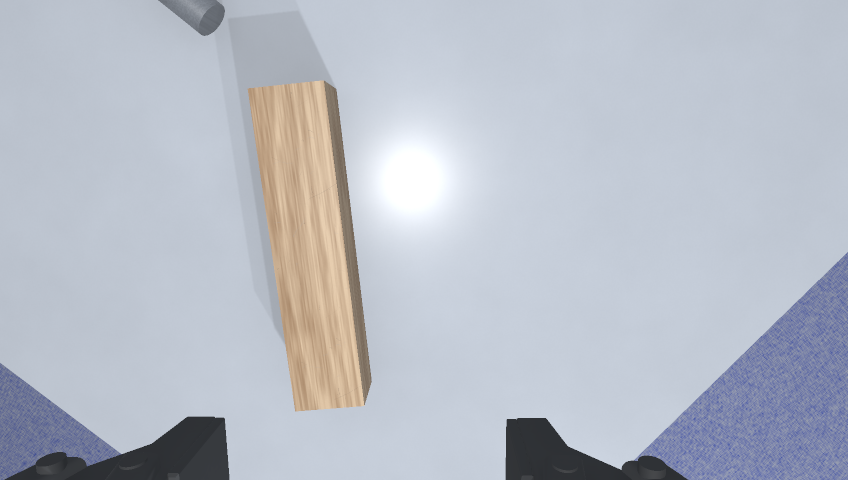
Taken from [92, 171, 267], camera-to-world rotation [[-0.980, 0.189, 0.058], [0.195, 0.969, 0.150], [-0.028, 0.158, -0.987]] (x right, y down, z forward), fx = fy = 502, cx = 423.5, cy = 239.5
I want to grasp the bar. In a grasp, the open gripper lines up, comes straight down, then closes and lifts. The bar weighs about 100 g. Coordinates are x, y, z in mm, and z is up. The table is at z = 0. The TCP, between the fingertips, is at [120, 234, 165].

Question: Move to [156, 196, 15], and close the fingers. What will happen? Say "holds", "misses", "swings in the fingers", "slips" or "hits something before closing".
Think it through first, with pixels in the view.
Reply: Open fingertips: [263, 235] and [383, 234]
Their height above the table: 15 mm
Way in: clear.
The fingers overlap it by 14 mm from their tips.
Width at the pads: 36 mm
Once gripped, the pads press on it head-on.
Weight: about 100 g
Center of mass: [315, 249], 8 mm horizontally from the middle of where it's gripped
The pads can hold that.
Answer: holds

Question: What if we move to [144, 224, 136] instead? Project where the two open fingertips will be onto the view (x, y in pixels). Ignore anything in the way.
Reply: [179, 385] and [400, 386]
